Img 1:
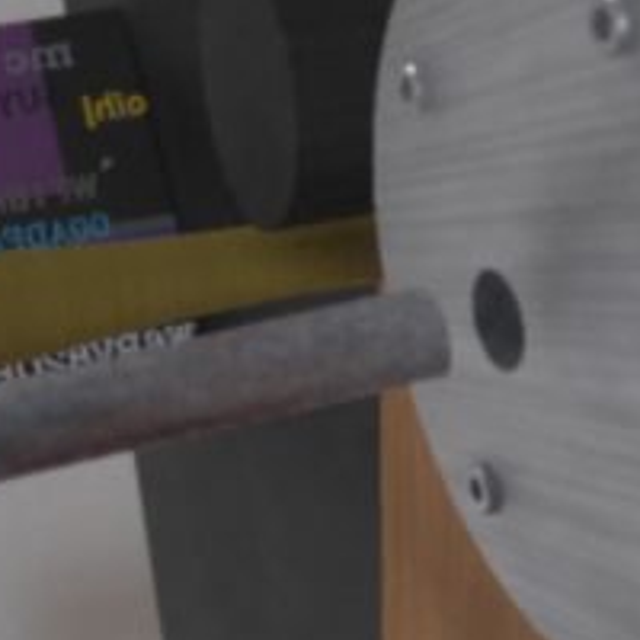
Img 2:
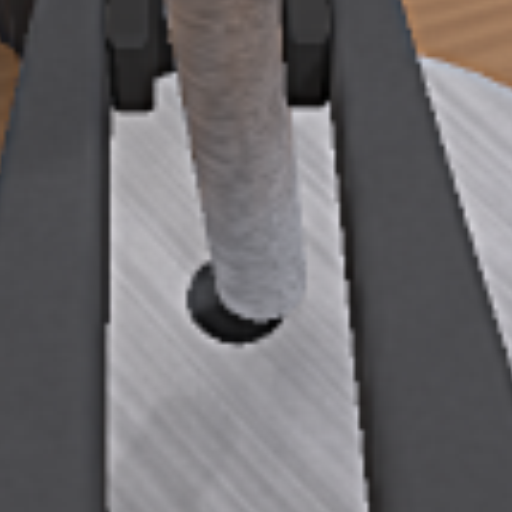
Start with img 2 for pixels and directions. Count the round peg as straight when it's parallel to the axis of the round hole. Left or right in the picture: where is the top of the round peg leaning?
Left

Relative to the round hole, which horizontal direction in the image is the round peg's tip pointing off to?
Right

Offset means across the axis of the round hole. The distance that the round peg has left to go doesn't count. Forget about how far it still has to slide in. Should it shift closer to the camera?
No

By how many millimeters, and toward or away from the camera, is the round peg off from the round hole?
1.8 mm toward the camera.

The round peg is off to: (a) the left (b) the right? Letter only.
b

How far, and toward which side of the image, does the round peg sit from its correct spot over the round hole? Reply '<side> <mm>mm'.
right 2.0mm
